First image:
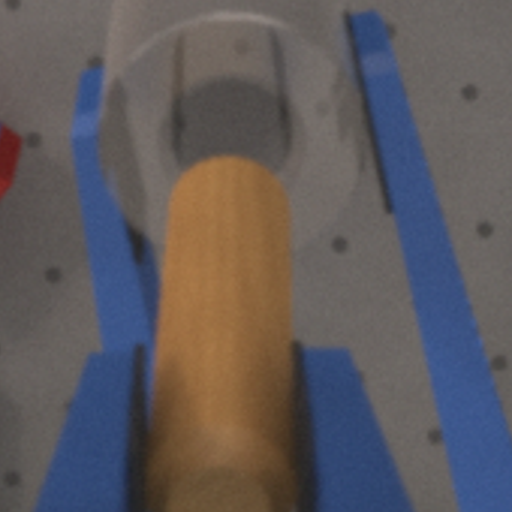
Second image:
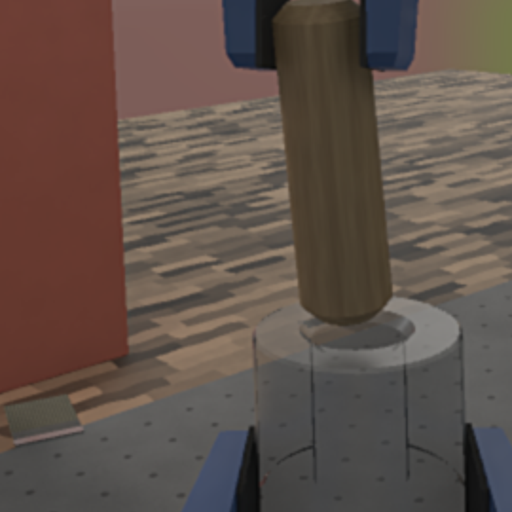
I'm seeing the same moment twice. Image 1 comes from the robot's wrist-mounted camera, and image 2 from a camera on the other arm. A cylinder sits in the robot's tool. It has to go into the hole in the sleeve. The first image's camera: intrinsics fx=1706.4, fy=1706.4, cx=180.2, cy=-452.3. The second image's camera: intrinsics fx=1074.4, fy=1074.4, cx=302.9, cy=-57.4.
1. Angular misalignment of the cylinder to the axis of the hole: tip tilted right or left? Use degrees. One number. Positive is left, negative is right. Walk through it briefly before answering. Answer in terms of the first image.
Tip at [230, 198]
30 mm back along its center line: [221, 451]
If it were straight, that would be at [239, 416]
The difference has a component of 19.8 px left
At about 14.16 px/mm, that's 19.8 / 14.16 = 1.4 mm
Its back end leans asin(1.4 / 30) = 3° that way, so its tip points right
Final answer: -3
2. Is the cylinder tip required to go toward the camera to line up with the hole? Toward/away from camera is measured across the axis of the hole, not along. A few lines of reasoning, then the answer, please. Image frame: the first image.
The first image: tip at [230, 198], hole at [232, 143]
The second image: tip at [347, 312], hole at [357, 328]
Let g be the gap along the axis, d the offset away from the first image's camera, and s the offset to the right in the first image
s ≈ -0.4 mm
In the first image it looks 4.5 mm out along the axis: 0.45 g + 0.89 d = 4.5
In the second image it looks 1.7 mm out along the axis: 0.94 g - 0.33 d - 0.06 s = 1.7
Solving: g = 3.0 mm, d = 3.5 mm
Final answer: Yes
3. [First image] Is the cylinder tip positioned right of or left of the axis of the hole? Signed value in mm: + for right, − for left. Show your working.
Tip at [230, 198], hole at [232, 143]
Gap along the axis ≈ 3.1 mm
Pushed straight in, it lands at [229, 181]
Its miss has a component of 4.7 px left
Scale that way ≈ 11.17 px/mm
Offset = 4.7 / 11.17 = 0.4 mm
Final answer: -0.4
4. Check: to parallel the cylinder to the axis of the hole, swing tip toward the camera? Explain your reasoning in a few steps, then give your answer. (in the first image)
Tip at [230, 198]
30 mm back along its center line: [221, 451]
If it were straight, that would be at [239, 416]
The difference has a component of 35.2 px away from the camera
At about 13.04 px/mm, that's 35.2 / 13.04 = 2.7 mm
Its back end leans asin(2.7 / 30) = 5° that way, so its tip points toward the camera
Final answer: No
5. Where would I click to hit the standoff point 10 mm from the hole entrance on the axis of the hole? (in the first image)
[235, 201]
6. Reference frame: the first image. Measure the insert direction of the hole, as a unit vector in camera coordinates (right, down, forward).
[0.01, -0.13, 0.99]
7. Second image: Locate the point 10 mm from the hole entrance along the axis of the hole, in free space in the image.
[354, 241]
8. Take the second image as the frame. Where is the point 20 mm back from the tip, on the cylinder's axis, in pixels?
[331, 137]
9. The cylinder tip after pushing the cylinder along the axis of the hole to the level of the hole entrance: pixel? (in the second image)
[348, 339]
